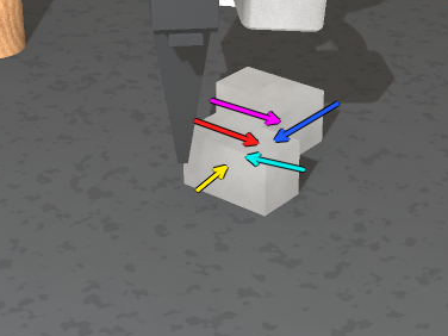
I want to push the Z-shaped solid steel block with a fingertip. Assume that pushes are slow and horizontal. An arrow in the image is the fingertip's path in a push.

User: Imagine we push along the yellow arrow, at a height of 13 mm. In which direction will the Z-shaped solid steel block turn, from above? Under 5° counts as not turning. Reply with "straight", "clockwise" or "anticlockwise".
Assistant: straight
